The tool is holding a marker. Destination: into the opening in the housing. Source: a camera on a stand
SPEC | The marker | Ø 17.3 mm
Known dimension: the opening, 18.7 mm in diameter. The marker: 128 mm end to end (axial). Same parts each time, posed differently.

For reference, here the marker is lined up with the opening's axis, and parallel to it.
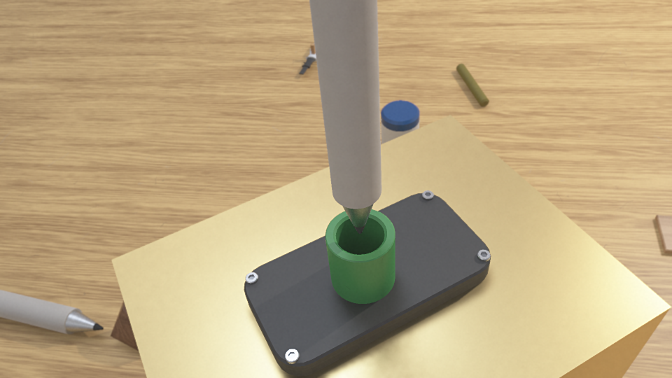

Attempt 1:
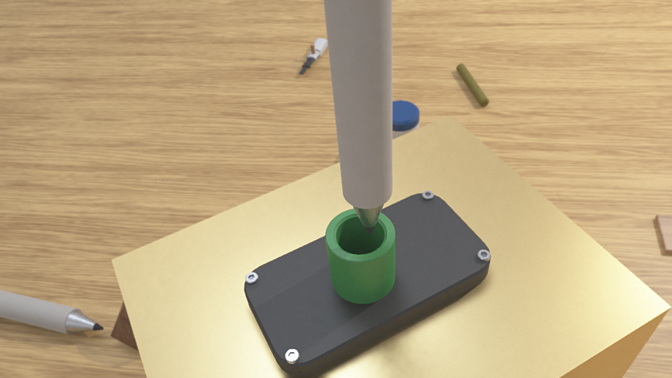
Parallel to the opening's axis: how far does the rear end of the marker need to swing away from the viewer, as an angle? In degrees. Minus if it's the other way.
0
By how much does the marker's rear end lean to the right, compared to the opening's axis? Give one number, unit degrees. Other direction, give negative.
0
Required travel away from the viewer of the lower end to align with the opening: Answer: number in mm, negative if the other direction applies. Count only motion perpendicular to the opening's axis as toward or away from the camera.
1.2
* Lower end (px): [369, 232]
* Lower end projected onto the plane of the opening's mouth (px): [369, 235]
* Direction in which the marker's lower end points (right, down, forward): [0.08, 0.69, 0.72]

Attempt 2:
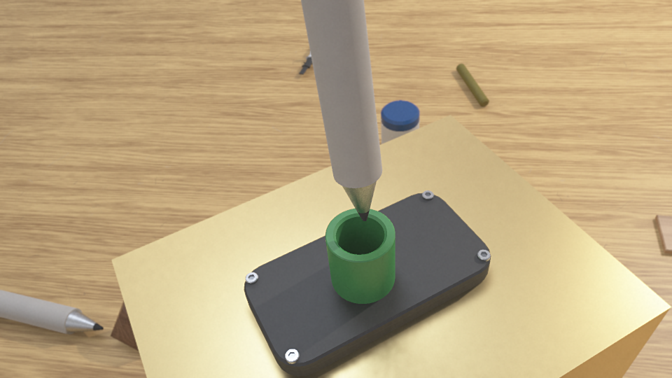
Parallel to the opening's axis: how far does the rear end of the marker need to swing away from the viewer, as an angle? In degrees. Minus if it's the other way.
-6
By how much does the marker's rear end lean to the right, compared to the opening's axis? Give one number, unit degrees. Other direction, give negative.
-4
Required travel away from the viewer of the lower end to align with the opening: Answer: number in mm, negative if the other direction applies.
-2.3
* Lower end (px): [364, 219]
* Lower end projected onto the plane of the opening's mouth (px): [365, 228]
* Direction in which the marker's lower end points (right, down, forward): [0.14, 0.76, 0.64]

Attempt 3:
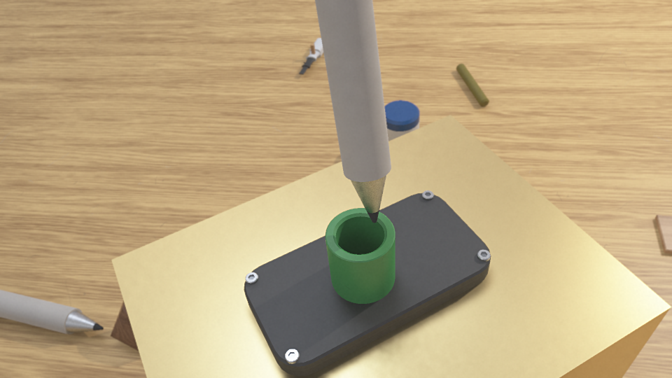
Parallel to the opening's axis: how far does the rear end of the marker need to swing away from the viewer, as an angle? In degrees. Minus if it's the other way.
-15
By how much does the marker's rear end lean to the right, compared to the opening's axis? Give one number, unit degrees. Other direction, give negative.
-4
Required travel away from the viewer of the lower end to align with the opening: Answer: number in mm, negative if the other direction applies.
-3.4
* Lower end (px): [374, 221]
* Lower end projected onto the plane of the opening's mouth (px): [374, 225]
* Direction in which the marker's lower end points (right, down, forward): [0.15, 0.85, 0.51]

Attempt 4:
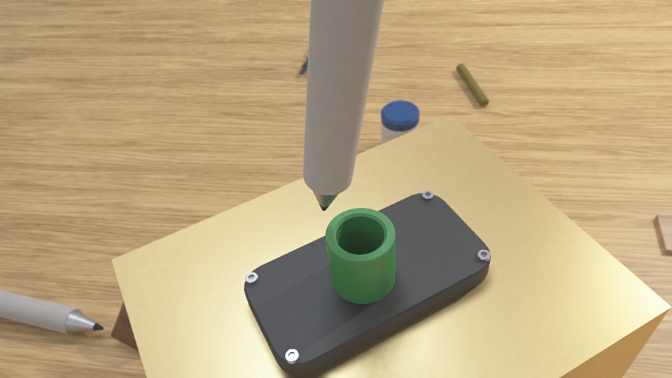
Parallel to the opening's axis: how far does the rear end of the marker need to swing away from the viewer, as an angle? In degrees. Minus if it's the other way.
11
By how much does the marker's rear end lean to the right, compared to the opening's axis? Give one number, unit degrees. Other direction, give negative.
8
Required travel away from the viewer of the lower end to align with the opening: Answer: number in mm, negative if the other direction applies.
-7.7
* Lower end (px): [323, 209]
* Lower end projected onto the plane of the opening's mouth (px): [325, 221]
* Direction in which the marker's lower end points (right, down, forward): [-0.08, 0.55, 0.83]

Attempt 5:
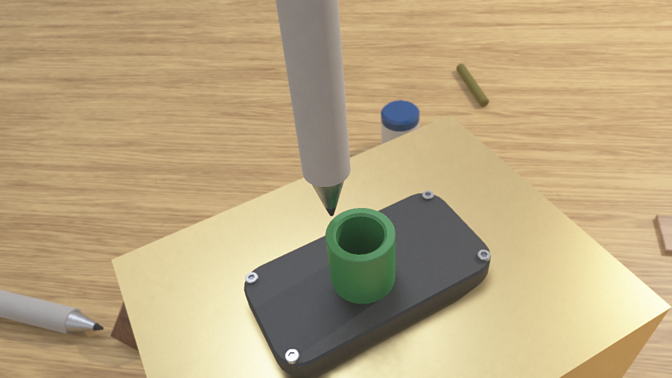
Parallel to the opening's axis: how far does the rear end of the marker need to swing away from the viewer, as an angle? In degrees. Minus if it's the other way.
-3
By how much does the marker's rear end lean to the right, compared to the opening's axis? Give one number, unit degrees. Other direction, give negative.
0
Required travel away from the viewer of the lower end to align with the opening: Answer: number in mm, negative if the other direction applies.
-8.2
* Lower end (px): [331, 214]
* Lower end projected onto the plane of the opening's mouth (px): [332, 219]
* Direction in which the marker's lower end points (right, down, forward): [0.07, 0.72, 0.69]
